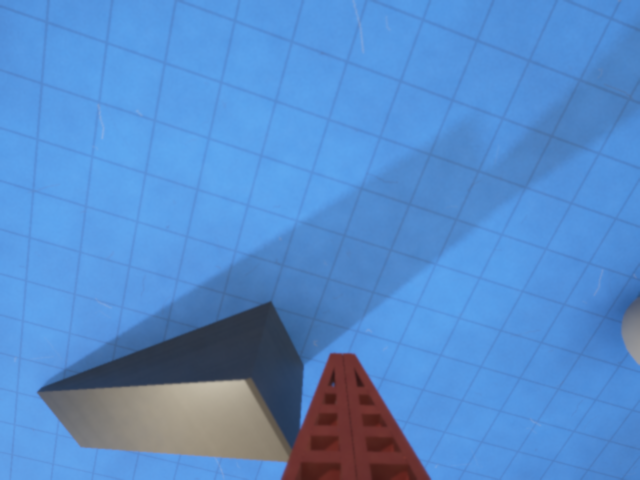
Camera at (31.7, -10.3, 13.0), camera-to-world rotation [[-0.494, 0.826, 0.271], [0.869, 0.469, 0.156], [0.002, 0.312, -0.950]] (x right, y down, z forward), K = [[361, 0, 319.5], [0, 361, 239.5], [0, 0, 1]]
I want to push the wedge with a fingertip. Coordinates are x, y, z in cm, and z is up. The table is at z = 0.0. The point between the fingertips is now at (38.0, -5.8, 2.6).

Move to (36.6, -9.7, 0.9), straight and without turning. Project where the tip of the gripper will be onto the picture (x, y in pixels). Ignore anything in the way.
(266, 253)

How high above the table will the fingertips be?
0.9 cm

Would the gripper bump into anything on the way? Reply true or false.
false
